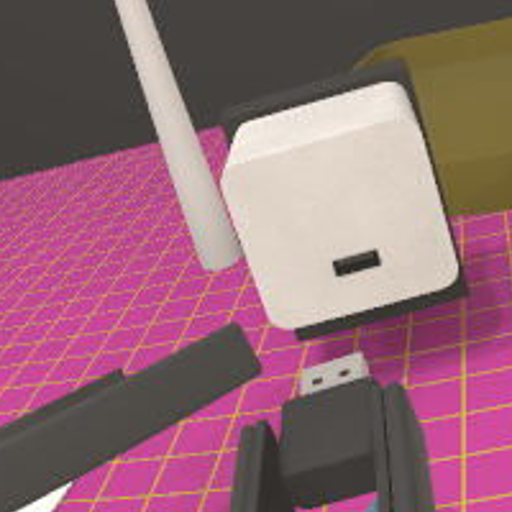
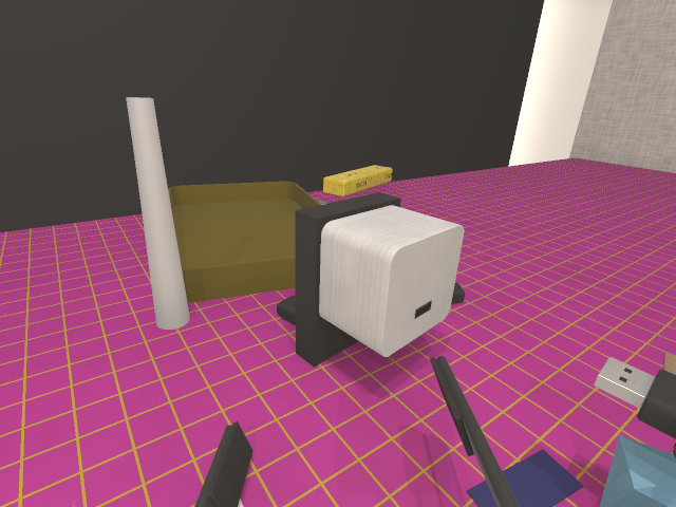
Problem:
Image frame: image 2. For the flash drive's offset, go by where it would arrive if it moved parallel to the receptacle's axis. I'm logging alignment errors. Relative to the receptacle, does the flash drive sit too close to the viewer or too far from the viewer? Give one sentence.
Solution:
It sits too close to the viewer.
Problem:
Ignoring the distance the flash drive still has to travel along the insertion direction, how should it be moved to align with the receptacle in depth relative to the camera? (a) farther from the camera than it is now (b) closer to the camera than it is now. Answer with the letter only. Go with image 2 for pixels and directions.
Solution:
a
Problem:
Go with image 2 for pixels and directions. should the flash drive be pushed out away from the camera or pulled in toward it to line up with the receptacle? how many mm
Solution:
pushed out away from the camera, 9.0 mm
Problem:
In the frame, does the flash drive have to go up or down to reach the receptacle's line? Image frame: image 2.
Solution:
It has to go down in the frame.
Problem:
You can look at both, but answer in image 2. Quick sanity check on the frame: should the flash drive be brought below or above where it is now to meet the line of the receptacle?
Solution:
Below
